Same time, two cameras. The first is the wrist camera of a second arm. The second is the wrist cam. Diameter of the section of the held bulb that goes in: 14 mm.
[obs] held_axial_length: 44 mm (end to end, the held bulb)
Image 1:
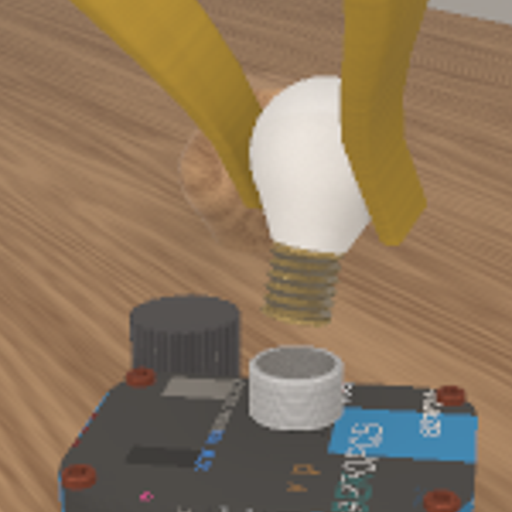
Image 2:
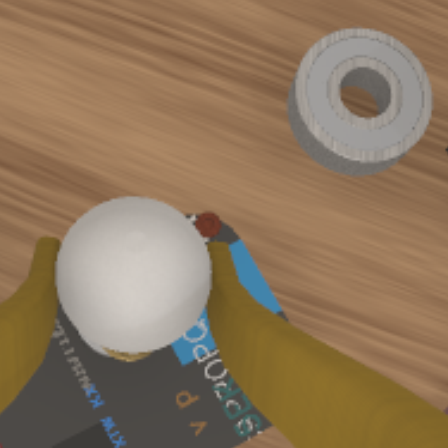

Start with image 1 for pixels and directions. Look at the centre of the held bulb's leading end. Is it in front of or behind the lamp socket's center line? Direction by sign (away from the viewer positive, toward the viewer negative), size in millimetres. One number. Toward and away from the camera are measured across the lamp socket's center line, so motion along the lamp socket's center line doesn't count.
-5.9
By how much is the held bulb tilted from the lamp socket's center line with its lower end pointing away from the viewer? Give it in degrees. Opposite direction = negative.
-10.0
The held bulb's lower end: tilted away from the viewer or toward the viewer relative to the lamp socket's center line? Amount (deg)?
Toward, 10.0°
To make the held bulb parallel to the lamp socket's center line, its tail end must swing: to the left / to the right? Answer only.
Left
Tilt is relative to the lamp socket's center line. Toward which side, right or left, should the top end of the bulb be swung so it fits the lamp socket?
left
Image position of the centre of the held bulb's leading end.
(295, 317)
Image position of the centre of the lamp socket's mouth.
(296, 362)
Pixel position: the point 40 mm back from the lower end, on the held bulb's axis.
(335, 103)
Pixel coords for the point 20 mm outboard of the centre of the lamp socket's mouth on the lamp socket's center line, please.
(296, 265)
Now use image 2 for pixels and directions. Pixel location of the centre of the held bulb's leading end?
(129, 331)
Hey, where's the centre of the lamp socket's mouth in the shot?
(115, 314)
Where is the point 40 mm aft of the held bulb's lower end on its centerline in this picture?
(135, 253)
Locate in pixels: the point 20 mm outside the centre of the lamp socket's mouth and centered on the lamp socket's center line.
(111, 303)
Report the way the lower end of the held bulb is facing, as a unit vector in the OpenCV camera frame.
[-0.07, 0.58, 0.81]
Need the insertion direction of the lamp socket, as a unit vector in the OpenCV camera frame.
[-0.04, 0.37, 0.93]
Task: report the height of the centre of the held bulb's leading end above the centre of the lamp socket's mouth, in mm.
11.7 mm
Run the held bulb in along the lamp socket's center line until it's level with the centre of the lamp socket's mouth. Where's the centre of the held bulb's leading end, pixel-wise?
(130, 335)
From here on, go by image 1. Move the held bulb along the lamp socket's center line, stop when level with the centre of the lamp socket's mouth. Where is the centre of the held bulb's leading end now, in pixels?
(295, 375)
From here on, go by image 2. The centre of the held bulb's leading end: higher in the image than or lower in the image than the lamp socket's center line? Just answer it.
Lower
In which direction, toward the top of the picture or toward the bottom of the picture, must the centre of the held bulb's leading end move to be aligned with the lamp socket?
Up
